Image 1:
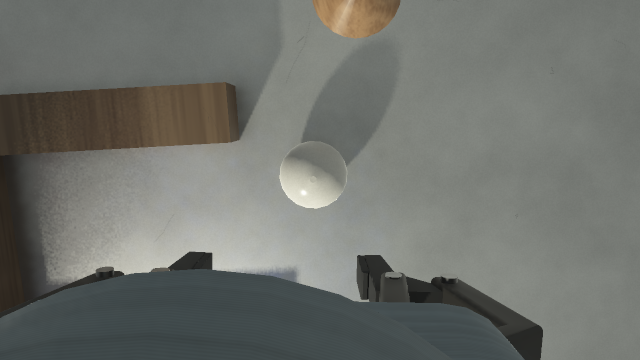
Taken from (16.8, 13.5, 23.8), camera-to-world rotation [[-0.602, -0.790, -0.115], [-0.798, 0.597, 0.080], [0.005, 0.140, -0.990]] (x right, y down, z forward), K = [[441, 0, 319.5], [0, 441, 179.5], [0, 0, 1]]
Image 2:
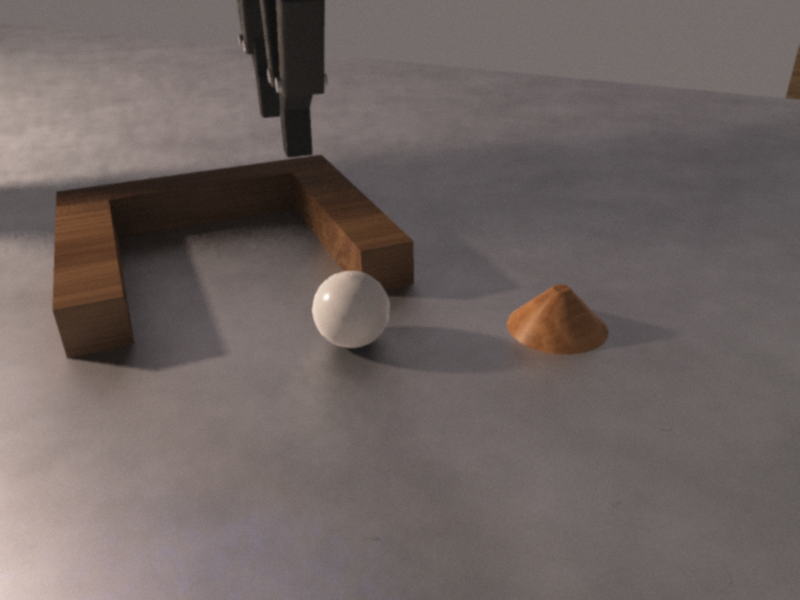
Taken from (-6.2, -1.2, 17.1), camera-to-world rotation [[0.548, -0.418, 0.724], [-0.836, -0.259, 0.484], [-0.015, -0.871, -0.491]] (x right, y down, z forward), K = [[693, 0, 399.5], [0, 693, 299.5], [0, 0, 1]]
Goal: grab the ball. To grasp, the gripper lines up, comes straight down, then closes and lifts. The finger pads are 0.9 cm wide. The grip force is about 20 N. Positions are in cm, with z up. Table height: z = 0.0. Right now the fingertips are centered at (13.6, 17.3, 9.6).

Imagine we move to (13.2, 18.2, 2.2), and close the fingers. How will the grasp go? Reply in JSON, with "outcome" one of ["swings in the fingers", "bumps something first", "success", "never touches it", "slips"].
{"outcome": "never touches it"}

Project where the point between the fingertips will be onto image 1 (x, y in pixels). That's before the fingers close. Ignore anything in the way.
(287, 233)
